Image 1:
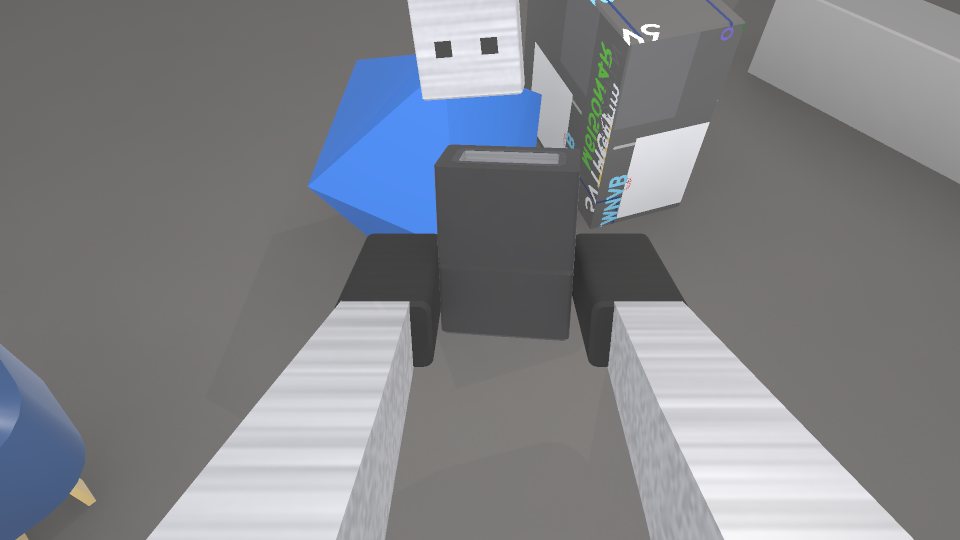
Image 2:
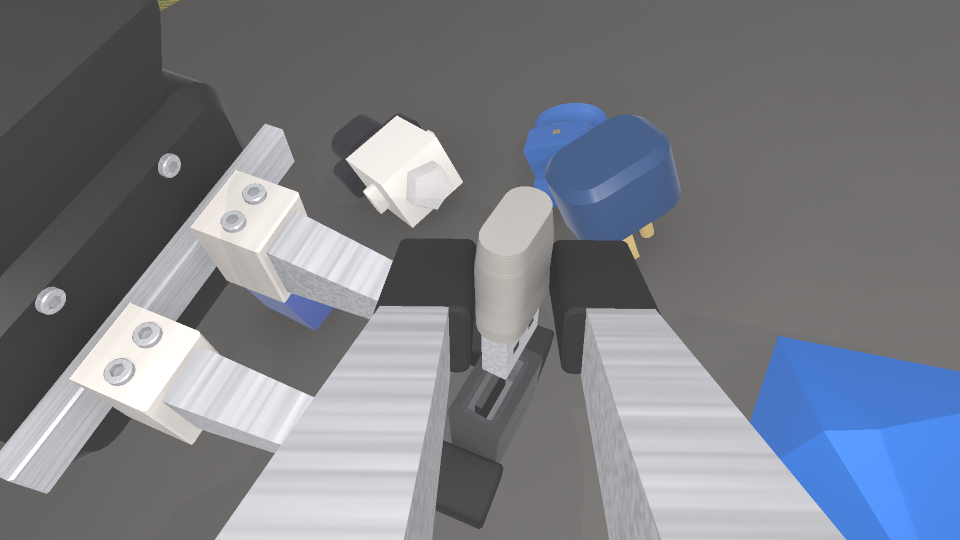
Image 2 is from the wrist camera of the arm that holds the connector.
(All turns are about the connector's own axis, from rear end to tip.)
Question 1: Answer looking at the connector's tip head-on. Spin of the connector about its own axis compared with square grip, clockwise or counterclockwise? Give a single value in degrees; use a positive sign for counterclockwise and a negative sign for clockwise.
27
